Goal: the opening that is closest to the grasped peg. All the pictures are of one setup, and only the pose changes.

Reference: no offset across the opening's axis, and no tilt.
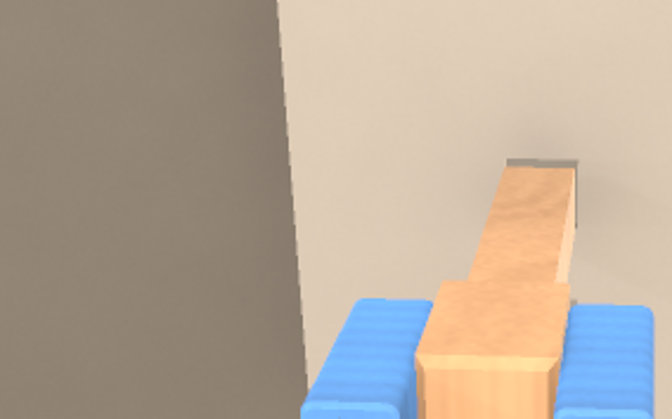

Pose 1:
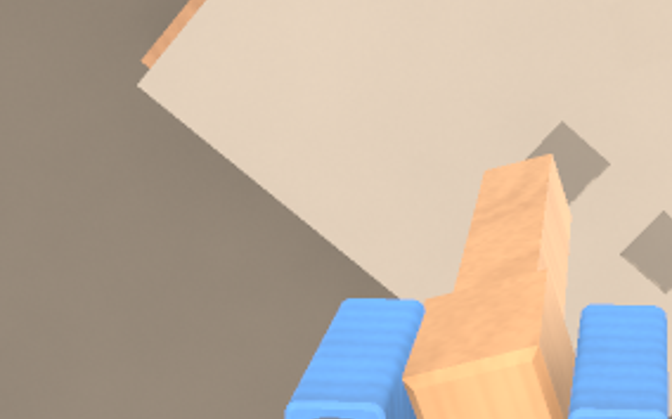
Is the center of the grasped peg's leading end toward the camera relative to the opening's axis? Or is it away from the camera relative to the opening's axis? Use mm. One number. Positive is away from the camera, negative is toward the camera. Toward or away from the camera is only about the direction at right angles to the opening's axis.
-2
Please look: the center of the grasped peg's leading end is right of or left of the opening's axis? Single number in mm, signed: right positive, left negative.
-4
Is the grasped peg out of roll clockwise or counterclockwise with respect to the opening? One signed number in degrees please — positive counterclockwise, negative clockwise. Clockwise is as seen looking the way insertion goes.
-32
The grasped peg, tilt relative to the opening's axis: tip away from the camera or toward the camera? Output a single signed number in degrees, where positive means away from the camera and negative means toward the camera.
-1
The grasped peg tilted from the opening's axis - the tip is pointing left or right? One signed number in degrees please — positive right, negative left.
-2
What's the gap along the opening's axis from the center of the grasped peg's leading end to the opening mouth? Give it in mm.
22 mm

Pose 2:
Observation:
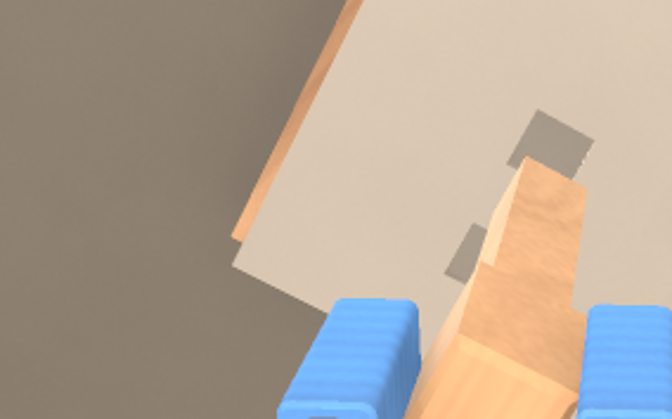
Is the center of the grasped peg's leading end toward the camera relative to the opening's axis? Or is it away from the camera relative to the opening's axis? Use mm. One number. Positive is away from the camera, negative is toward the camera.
0
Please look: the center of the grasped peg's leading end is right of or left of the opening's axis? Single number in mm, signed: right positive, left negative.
0
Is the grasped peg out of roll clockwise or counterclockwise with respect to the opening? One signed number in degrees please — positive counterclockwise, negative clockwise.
0
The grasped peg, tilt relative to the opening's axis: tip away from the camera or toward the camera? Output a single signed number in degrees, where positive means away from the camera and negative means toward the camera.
0
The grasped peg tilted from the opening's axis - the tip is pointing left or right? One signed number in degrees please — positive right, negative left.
0
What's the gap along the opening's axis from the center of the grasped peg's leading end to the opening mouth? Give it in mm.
21 mm

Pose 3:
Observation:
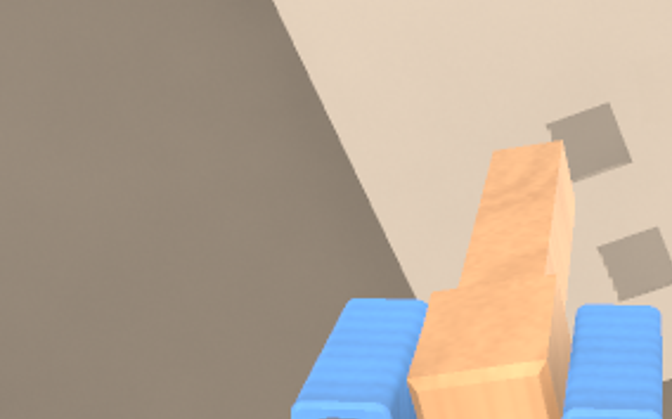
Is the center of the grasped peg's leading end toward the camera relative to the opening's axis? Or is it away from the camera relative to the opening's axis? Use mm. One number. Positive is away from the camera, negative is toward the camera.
0
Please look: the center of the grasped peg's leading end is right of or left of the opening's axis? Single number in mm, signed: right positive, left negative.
-7
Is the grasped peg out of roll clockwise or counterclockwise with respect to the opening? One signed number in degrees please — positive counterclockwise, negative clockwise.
-11
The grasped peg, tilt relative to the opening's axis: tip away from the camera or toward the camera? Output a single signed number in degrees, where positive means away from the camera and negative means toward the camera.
-3
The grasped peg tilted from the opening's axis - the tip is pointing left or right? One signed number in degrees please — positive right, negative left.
-1
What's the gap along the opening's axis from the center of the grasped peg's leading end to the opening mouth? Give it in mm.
19 mm

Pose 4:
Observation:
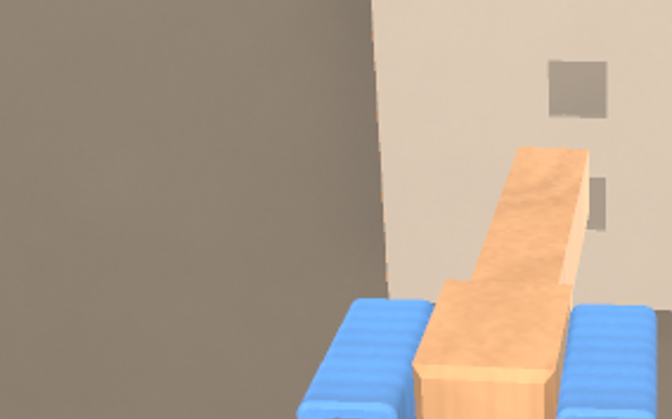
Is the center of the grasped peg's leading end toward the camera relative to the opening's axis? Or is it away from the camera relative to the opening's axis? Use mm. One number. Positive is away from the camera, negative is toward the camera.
-2
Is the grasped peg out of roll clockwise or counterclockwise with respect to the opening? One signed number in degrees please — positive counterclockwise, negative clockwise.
0
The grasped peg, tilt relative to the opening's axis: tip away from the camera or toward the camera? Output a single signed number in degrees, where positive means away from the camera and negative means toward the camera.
-3
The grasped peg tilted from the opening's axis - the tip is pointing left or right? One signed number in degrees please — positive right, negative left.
1
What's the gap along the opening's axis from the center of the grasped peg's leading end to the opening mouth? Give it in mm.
51 mm

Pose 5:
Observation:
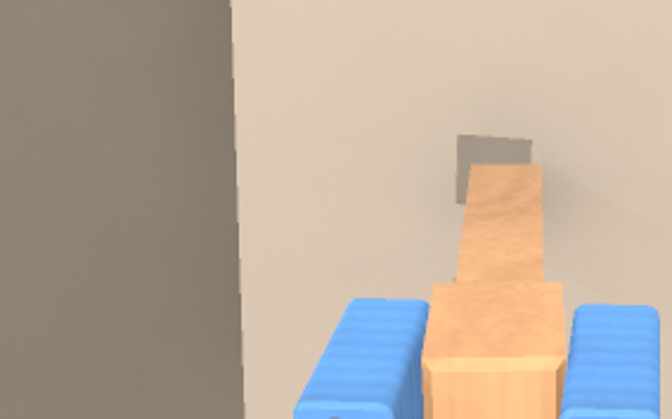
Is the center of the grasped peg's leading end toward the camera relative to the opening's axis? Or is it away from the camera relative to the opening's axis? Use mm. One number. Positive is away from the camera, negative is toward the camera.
3
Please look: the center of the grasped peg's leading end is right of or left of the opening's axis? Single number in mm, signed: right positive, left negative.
3
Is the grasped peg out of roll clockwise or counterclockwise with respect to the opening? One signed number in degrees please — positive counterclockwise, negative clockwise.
3
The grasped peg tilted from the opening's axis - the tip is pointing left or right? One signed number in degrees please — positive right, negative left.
-4
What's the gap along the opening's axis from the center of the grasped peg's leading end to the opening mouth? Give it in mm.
0 mm
